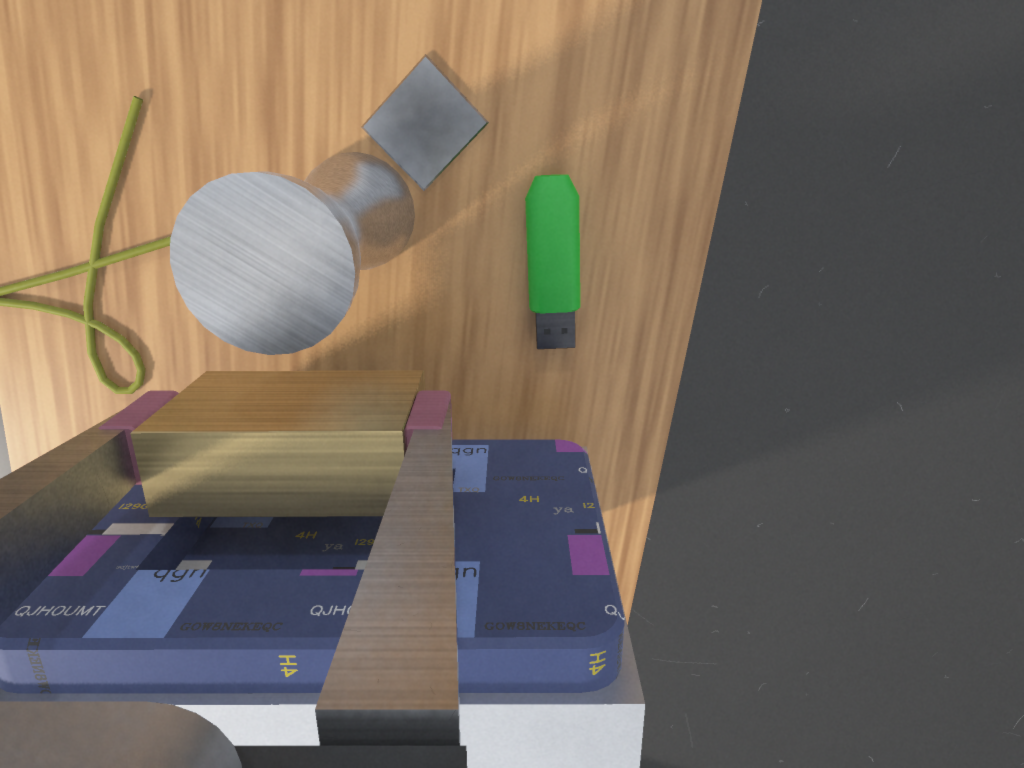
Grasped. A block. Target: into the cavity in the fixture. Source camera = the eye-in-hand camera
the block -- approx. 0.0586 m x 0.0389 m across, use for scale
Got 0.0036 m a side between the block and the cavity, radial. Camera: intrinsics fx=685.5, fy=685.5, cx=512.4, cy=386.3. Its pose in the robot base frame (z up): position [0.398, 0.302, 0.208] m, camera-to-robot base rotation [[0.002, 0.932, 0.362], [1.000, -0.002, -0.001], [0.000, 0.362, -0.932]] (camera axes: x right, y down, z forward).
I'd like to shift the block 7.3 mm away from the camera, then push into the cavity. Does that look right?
No. That move goes the wrong way. Move the block 7.3 mm towards the camera. Then push it straight in.
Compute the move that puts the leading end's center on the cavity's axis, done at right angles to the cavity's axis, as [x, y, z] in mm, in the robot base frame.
[0.0, 4.1, 6.4]
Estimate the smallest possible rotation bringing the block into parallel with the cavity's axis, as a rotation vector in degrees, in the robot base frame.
[0, 0, 0]
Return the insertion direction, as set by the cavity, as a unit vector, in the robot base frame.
[1.00, 0.00, 0.00]
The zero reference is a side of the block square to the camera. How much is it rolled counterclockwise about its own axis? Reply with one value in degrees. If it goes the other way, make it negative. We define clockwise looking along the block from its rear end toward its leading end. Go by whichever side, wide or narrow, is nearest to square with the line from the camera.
-19
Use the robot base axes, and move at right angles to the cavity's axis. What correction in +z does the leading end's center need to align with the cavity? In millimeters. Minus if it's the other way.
6.4
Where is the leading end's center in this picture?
[303, 475]
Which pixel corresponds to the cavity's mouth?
[315, 512]
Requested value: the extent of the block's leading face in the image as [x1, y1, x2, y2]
[149, 441, 428, 517]
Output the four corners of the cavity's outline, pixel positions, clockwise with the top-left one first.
[220, 468], [455, 468], [439, 569], [135, 569]
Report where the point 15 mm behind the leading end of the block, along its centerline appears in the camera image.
[296, 421]
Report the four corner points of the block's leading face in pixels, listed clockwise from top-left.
[218, 442], [428, 441], [408, 516], [149, 517]
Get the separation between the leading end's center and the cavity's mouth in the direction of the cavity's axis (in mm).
6.9
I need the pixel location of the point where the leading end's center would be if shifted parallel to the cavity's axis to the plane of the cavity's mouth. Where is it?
[306, 499]
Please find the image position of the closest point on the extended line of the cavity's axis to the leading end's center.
[312, 488]
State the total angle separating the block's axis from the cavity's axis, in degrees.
0
